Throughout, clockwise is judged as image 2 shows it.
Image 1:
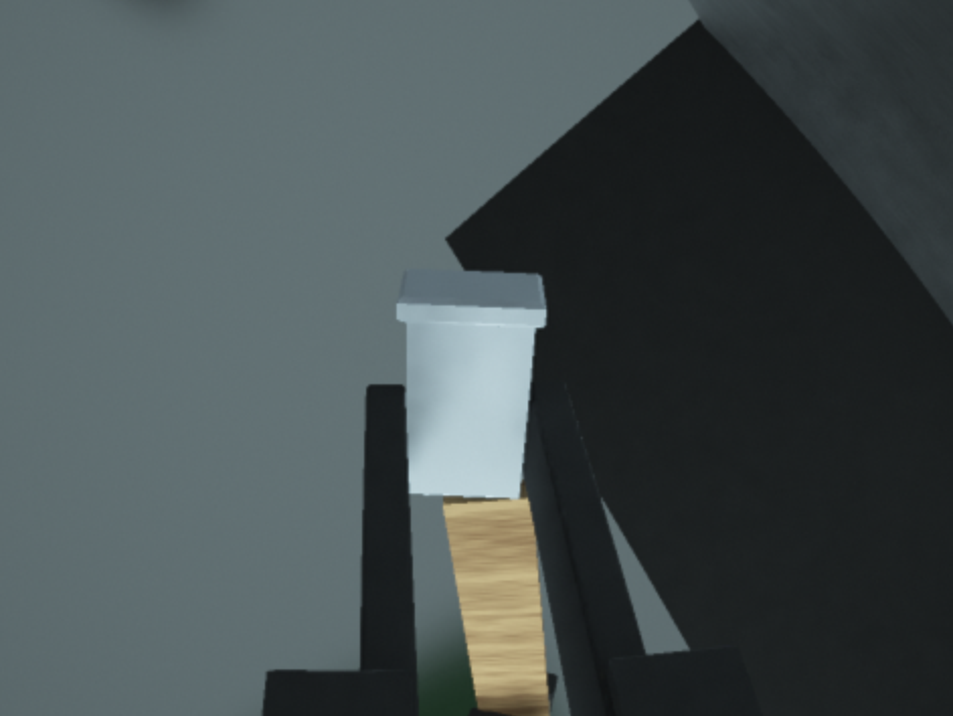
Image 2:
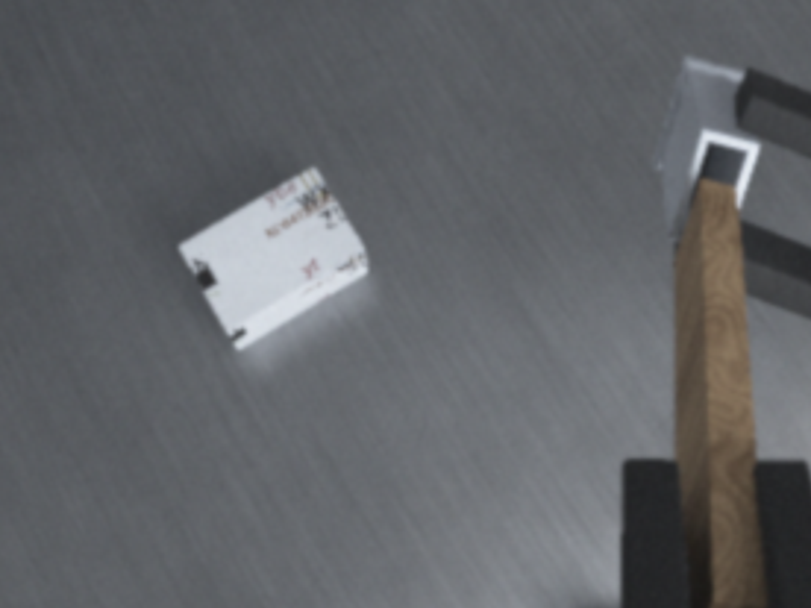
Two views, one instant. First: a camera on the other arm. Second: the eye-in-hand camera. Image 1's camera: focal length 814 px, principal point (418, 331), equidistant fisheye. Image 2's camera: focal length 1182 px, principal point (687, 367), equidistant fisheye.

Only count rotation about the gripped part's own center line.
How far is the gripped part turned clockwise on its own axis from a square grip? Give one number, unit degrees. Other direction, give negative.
12
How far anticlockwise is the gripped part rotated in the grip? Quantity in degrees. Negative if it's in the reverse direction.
-12
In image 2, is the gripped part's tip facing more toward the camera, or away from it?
away
